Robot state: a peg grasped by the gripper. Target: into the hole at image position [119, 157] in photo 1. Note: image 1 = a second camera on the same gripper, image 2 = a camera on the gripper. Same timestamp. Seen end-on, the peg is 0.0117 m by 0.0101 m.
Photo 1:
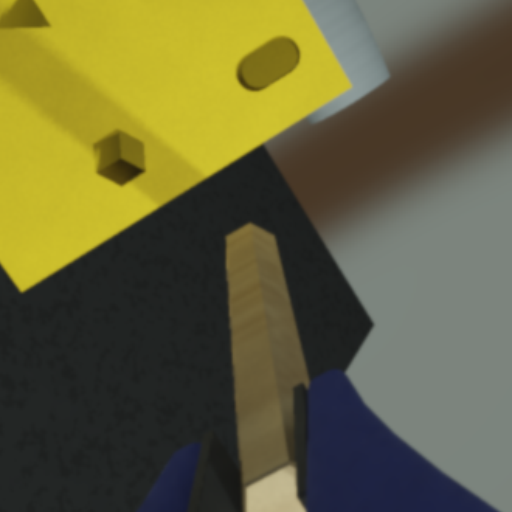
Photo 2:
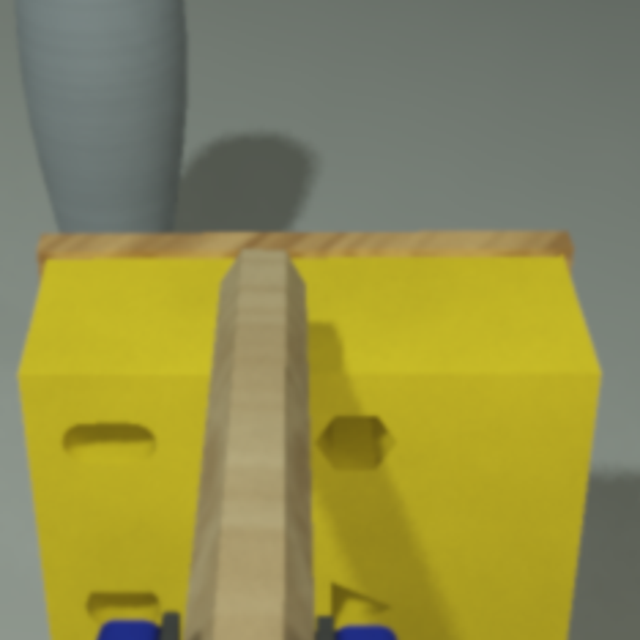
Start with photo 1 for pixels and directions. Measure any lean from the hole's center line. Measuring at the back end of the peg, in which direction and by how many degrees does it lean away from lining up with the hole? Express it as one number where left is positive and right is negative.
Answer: -5.2°
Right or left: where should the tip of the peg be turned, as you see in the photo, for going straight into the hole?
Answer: right
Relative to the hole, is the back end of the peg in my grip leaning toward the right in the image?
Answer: Yes
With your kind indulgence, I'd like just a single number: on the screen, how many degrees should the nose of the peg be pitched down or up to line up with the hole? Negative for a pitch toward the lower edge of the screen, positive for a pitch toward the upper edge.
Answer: -7.4°
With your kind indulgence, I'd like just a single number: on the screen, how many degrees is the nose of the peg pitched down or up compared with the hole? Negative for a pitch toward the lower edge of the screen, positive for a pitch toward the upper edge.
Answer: +7.4°
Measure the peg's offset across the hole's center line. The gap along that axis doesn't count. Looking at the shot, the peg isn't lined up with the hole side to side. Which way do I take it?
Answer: Left
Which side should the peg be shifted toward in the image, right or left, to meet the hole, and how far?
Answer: Left, 27.2 mm
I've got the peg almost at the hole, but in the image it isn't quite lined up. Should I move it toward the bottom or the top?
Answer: top
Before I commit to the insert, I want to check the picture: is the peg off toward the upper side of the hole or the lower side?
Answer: It's off toward the lower side in the picture.
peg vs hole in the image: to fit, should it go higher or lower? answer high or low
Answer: high
